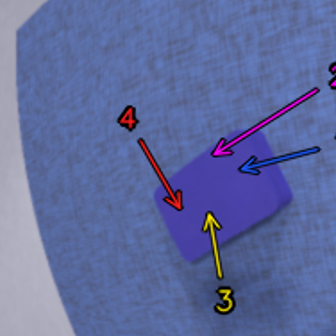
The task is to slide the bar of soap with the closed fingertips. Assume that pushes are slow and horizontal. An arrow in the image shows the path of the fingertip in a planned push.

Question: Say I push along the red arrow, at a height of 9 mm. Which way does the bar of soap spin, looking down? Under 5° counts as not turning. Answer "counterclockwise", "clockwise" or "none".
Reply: counterclockwise
